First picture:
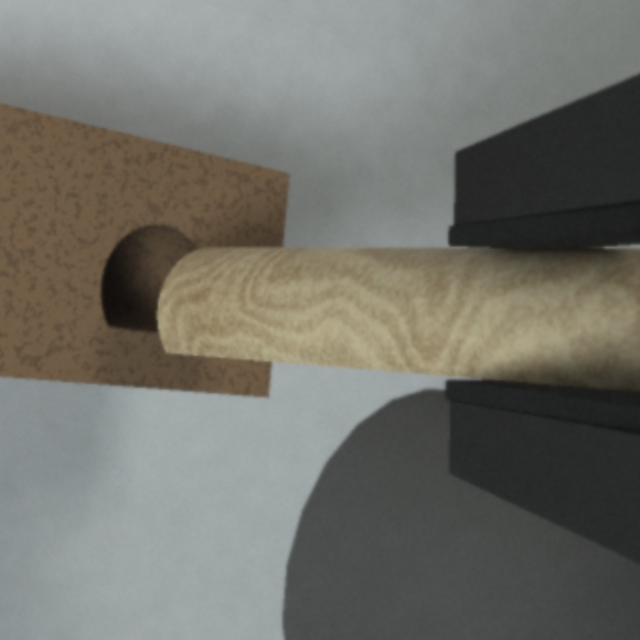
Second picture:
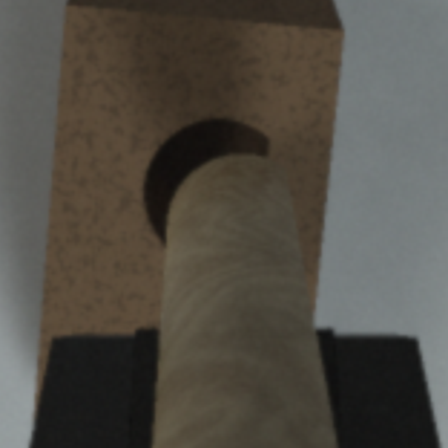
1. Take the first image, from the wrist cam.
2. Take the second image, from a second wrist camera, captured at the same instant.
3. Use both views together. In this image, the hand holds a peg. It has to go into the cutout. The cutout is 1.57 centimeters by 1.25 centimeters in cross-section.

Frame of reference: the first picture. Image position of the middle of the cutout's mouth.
(159, 292)
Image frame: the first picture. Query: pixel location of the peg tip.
(210, 314)
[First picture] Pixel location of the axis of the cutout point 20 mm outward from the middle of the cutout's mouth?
(271, 294)
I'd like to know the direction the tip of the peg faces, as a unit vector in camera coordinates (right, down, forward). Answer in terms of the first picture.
[-0.76, -0.04, 0.65]
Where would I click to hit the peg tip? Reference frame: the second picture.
(242, 227)
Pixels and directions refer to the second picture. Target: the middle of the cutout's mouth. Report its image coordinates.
(218, 193)
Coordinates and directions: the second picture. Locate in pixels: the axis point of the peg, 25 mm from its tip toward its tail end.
(247, 295)
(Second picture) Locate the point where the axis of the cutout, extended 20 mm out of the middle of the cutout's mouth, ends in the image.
(218, 243)
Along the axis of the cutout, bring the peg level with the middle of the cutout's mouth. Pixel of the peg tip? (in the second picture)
(241, 201)
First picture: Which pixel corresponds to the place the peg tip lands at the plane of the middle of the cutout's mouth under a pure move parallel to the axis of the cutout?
(153, 312)
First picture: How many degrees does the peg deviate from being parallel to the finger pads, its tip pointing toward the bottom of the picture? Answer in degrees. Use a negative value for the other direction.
-1
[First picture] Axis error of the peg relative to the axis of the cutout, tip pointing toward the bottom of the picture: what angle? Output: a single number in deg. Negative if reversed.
0
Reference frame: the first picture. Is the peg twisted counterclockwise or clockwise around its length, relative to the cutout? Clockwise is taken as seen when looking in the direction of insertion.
counterclockwise
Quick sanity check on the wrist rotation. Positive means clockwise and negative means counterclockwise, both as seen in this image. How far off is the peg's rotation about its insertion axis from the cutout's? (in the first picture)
-5°
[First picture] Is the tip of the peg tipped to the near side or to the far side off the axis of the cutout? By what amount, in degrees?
1 degree to the near side
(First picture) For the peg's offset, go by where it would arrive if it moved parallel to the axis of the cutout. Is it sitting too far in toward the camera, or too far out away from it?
Too far in toward the camera
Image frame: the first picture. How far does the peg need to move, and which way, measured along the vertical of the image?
2.4 mm toward the top
